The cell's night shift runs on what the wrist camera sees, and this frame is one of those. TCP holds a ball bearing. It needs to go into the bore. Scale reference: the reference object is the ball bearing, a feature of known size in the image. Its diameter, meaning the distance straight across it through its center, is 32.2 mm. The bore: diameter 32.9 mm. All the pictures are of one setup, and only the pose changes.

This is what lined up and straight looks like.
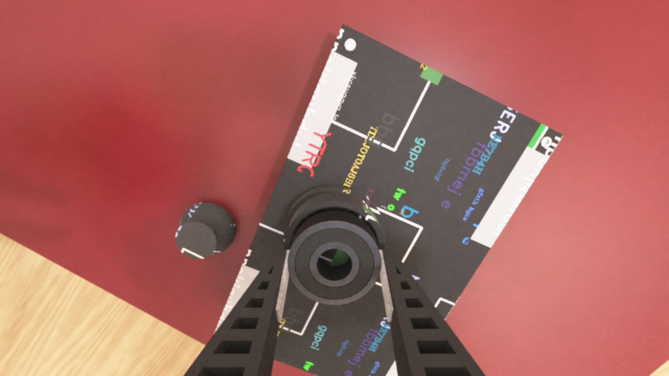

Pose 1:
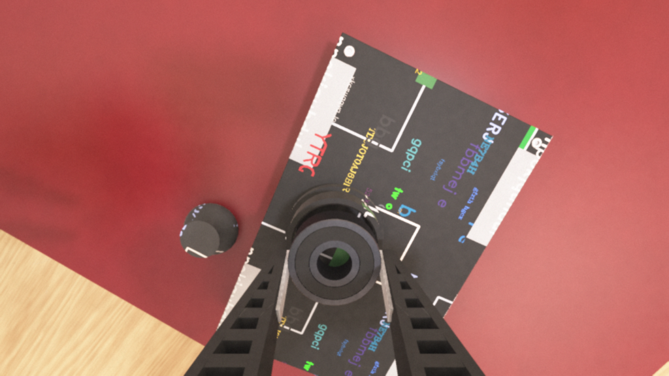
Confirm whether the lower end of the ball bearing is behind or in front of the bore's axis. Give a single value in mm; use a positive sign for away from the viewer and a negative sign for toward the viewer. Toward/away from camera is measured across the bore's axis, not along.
0.1

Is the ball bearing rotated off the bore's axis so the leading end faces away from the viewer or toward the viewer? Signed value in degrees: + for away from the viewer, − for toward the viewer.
0
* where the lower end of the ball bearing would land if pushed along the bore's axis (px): [334, 245]

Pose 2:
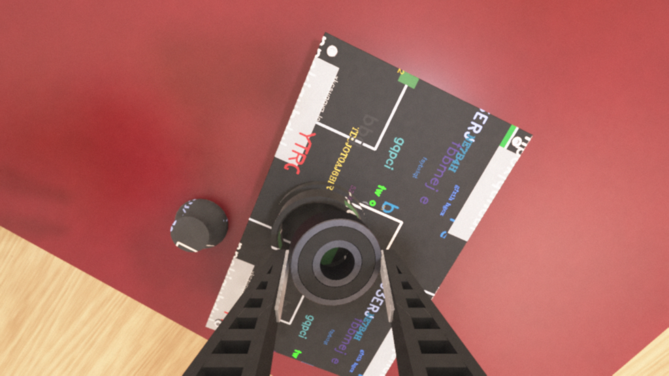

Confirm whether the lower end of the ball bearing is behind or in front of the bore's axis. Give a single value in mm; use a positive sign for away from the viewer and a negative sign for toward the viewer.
-1.1

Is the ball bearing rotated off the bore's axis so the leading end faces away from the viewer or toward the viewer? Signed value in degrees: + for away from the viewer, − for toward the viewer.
3
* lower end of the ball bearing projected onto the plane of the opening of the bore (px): [332, 240]

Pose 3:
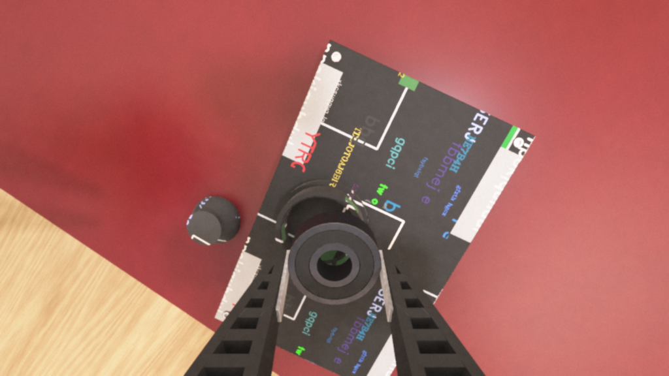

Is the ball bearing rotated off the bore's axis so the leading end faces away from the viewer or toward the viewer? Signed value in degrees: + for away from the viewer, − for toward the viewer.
-4
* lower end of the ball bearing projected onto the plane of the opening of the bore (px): [337, 236]

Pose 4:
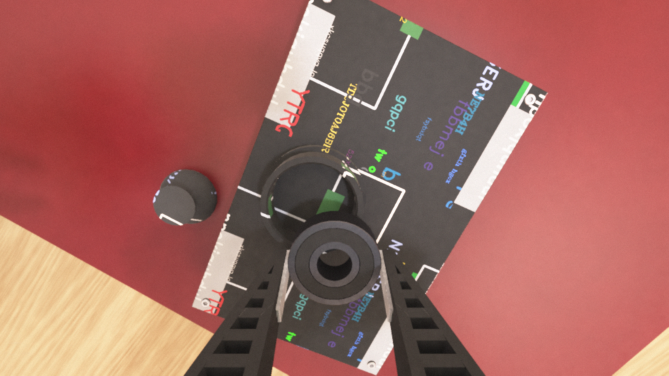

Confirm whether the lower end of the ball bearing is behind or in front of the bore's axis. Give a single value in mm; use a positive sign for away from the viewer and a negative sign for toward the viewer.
15.4

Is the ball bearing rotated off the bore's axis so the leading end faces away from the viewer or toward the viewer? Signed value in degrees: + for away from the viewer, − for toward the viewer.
0
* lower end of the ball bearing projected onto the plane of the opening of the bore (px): [334, 247]

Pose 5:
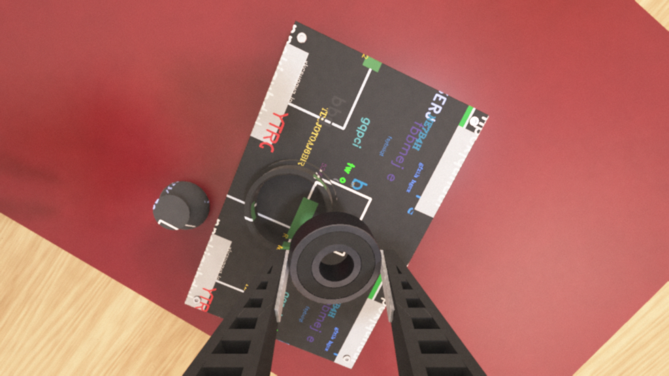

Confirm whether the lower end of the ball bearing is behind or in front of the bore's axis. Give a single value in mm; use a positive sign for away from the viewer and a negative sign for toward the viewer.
4.1

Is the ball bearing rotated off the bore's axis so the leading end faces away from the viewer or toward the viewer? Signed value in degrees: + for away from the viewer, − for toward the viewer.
-6
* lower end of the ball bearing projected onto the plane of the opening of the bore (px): [332, 232]

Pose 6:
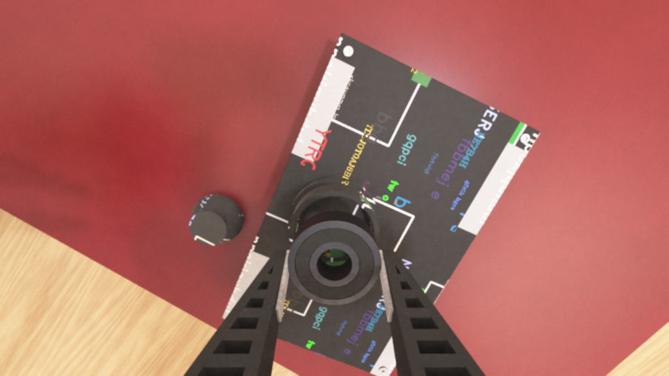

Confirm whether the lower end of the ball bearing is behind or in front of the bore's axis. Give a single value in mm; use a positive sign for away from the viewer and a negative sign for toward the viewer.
0.0

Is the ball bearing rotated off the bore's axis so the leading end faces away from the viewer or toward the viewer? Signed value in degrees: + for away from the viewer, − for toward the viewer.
0
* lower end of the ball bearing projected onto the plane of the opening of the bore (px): [334, 234]

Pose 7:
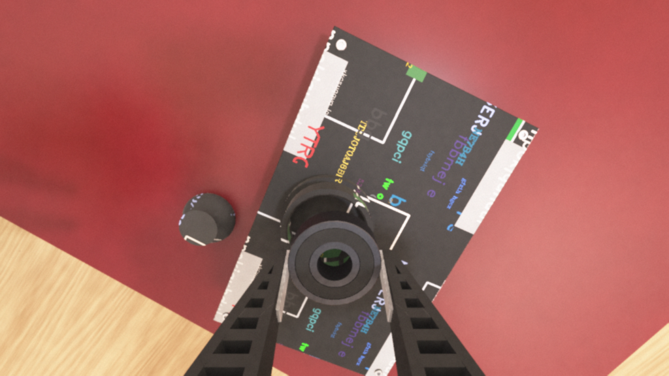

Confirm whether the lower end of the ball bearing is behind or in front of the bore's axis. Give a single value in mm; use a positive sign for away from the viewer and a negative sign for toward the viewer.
1.8

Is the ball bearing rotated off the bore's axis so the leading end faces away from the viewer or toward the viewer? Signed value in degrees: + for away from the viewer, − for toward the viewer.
0
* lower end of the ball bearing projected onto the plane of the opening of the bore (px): [334, 237]
